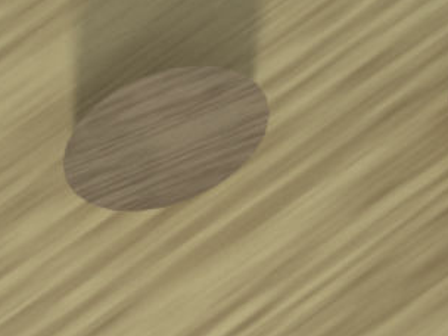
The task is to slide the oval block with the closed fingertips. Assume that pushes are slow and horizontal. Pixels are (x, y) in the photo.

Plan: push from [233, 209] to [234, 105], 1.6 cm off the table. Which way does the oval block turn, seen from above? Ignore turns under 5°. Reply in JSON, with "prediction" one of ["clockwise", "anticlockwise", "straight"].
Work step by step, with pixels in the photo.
In the photo, it goes mostly up.
The center of mass is at [163, 134].
The push's line passes right of the center of mass.
Pushing up, right of the center of mass, turns it counterclockwise.
Answer: {"prediction": "anticlockwise"}
